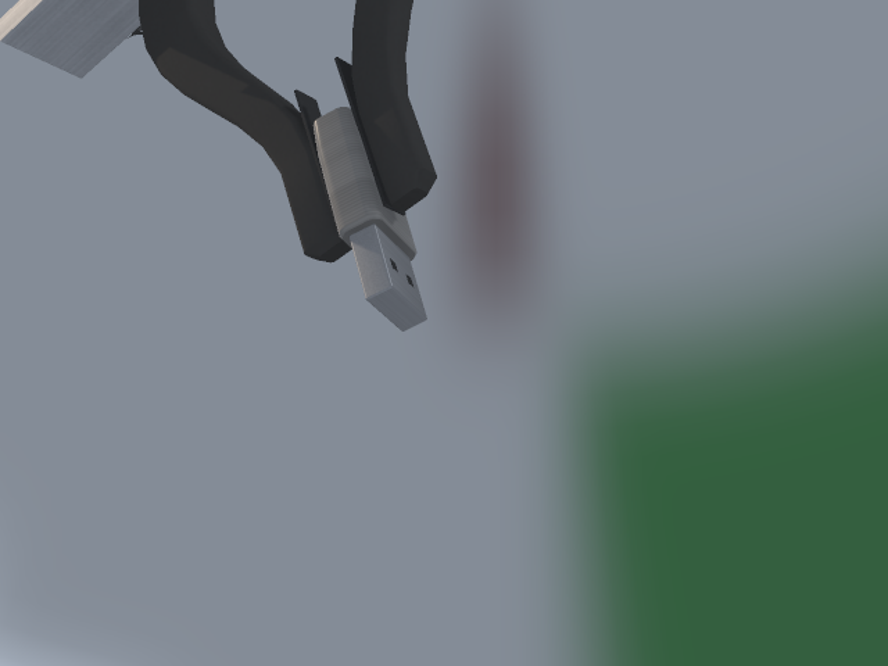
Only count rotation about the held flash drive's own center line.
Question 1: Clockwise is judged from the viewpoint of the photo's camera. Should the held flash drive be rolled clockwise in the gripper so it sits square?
no
